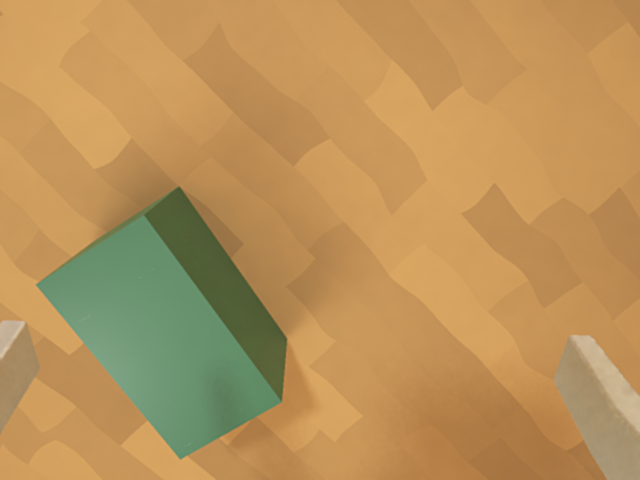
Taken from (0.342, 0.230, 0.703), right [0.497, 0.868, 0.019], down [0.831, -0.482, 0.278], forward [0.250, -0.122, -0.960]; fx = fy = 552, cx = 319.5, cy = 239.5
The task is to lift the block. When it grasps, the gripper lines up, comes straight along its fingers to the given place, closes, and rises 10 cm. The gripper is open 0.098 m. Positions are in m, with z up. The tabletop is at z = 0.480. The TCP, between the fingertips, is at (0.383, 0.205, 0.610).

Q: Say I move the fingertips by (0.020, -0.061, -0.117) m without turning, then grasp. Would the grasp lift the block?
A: Yes.
